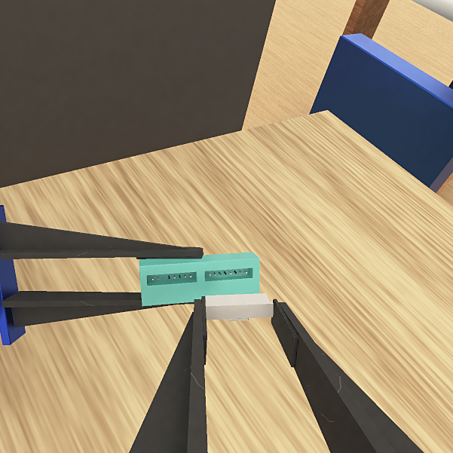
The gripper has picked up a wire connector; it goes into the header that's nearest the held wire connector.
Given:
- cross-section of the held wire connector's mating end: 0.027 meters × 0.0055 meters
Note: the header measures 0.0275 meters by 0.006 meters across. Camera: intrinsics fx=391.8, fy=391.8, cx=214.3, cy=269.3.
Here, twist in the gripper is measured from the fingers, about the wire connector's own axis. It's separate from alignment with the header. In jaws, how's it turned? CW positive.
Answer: -5°

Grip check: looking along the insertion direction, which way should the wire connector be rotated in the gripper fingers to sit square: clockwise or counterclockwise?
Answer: Clockwise

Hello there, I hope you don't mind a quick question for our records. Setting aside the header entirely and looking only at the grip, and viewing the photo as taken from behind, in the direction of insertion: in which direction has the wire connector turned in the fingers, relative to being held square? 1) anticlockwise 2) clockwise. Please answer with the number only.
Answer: 1

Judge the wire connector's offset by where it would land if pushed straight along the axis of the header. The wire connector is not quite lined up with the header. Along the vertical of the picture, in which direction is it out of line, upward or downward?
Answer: Upward

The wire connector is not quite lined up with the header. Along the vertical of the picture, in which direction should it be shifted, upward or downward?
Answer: Downward

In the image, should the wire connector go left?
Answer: No

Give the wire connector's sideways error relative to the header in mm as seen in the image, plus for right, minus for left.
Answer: -5.8 mm

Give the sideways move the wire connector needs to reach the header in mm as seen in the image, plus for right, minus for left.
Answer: +5.8 mm

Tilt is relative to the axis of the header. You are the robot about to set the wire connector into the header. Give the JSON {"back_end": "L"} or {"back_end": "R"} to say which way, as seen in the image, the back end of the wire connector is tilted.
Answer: {"back_end": "L"}
